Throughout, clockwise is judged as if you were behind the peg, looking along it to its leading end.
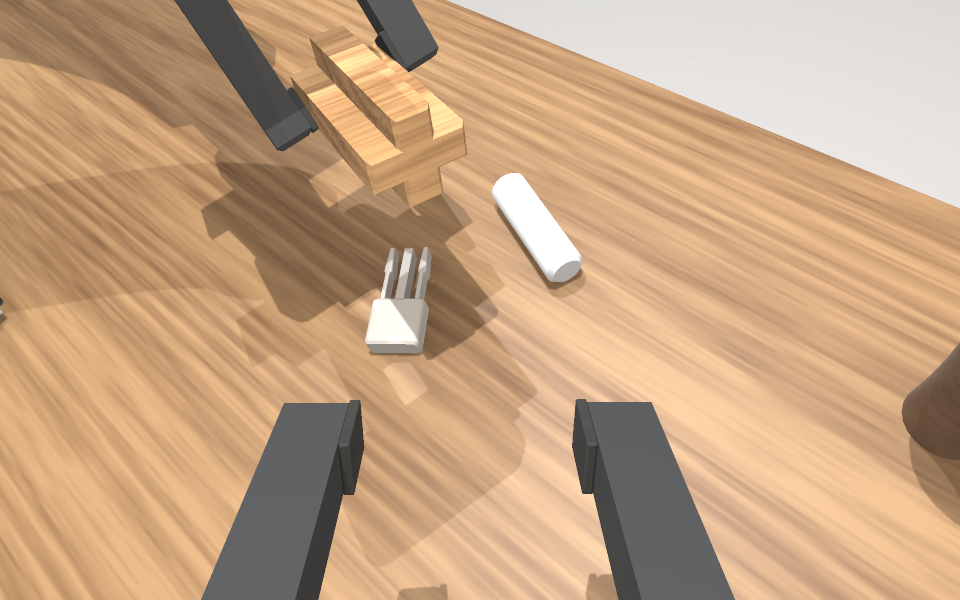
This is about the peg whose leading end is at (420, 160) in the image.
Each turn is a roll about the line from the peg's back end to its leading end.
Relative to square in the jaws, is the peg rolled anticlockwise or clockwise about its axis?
anticlockwise
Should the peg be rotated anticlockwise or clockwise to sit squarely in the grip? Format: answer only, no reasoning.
clockwise
